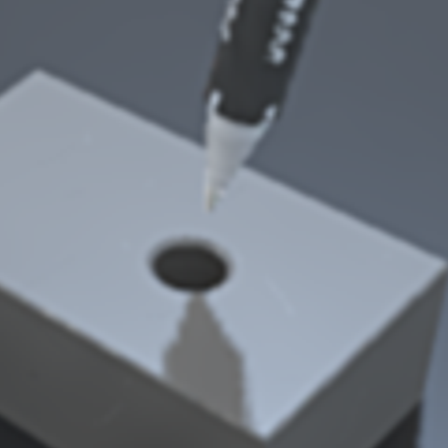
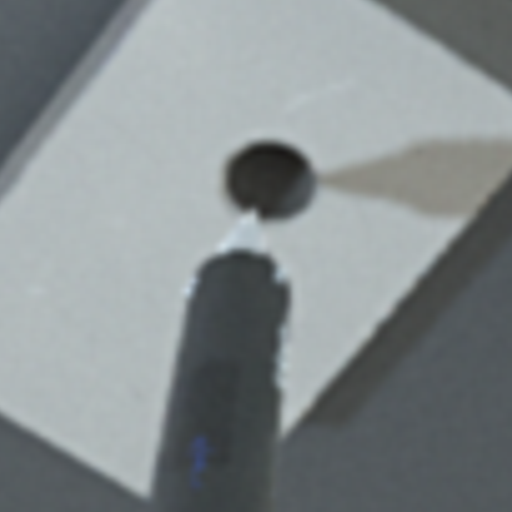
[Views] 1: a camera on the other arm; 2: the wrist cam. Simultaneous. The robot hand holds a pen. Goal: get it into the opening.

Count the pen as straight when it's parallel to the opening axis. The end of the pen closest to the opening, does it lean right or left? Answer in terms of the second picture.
It leans left.
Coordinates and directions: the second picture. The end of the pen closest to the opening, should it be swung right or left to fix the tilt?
It should be swung right.
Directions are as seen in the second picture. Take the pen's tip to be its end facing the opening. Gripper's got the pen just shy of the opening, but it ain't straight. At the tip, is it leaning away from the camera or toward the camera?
Away
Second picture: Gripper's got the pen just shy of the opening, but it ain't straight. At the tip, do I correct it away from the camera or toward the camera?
Toward
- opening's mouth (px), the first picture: (190, 264)
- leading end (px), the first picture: (208, 208)
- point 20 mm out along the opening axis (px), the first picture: (201, 146)
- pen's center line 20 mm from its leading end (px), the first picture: (244, 96)
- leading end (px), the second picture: (251, 215)
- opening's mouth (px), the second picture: (270, 185)
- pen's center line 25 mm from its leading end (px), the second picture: (236, 321)
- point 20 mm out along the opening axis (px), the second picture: (242, 286)
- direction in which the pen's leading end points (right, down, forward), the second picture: [-0.08, -0.27, 0.96]
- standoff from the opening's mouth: 9.2 mm
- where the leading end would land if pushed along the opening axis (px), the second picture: (263, 171)
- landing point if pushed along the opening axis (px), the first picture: (203, 261)
